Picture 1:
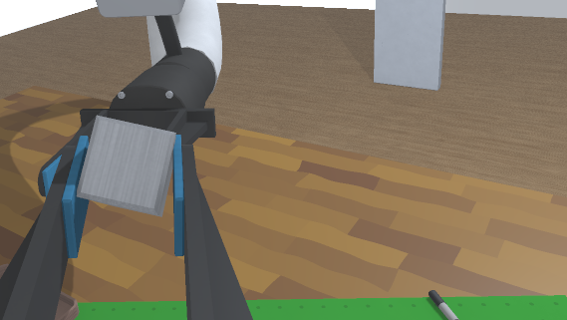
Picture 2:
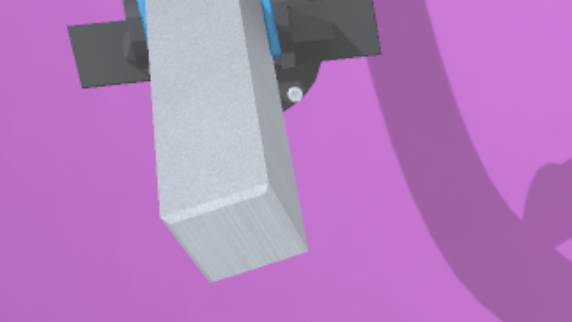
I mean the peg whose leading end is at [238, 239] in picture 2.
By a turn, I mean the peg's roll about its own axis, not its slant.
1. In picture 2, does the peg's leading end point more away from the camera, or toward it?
toward
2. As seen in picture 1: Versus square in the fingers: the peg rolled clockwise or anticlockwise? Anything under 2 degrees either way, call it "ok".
clockwise
